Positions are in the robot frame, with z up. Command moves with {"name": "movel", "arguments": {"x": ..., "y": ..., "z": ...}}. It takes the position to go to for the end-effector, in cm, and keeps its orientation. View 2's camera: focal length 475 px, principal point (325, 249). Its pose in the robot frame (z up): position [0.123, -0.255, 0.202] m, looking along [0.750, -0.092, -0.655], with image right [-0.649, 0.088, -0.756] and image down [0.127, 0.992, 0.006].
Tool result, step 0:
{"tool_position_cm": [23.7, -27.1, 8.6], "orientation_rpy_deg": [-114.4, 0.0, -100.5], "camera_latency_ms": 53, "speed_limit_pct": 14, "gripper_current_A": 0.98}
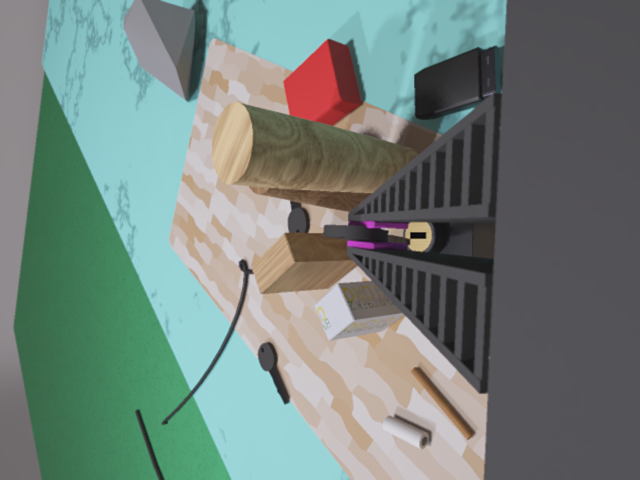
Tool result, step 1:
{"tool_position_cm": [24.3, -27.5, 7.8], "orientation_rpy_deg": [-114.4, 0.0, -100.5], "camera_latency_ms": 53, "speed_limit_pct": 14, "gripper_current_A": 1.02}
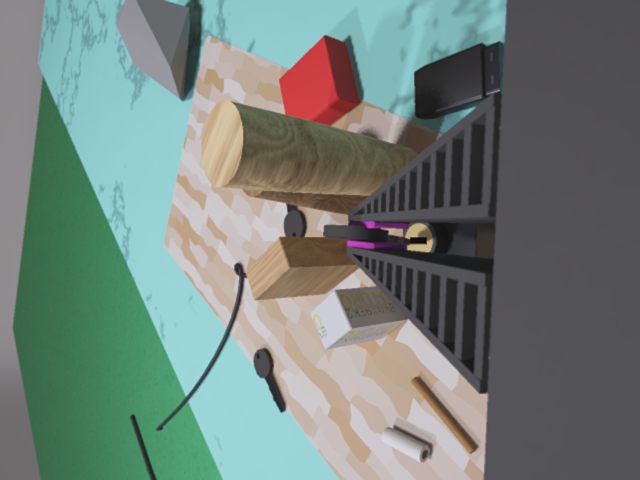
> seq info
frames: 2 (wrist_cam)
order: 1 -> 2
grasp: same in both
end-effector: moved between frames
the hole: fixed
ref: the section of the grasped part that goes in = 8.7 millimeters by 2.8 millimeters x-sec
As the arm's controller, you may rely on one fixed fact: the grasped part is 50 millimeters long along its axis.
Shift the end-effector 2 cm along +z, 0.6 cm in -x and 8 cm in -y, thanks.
{"name": "movel", "arguments": {"x": 23.7, "y": -35.5, "z": 9.8}}
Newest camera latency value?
53 ms
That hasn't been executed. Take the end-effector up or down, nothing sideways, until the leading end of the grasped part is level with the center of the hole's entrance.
{"name": "movel", "arguments": {"x": 24.3, "y": -27.5, "z": 7.0}}
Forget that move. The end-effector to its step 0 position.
{"name": "movel", "arguments": {"x": 23.7, "y": -27.1, "z": 8.6}}
